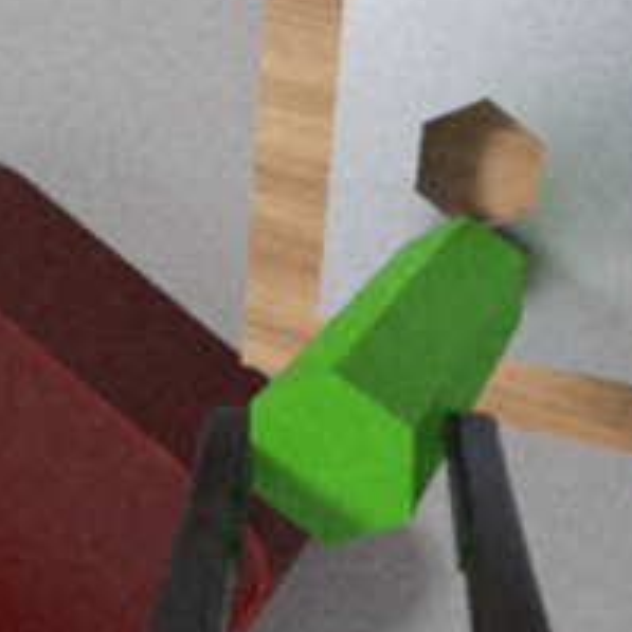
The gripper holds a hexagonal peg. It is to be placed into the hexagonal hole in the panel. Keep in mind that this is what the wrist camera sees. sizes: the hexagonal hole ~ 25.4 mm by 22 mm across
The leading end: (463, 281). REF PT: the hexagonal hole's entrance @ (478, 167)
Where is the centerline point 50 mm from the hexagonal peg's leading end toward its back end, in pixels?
(379, 393)

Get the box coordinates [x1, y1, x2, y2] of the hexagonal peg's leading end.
[403, 217, 524, 343]

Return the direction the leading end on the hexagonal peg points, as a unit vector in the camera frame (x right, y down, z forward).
[0.33, -0.30, 0.90]

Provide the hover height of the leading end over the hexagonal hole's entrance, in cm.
0.7 cm

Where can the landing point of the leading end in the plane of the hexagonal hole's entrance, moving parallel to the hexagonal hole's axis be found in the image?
(471, 270)

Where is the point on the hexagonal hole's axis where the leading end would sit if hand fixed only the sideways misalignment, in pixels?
(469, 176)

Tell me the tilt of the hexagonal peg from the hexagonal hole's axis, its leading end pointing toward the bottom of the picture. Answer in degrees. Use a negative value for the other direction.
0

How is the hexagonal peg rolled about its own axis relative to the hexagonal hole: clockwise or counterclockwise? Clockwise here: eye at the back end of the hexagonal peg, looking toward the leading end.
Counterclockwise

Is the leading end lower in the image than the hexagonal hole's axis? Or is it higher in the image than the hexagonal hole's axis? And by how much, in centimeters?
Lower, 1.9 cm

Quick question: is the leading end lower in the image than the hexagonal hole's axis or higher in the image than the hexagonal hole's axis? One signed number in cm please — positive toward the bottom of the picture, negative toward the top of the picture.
1.9
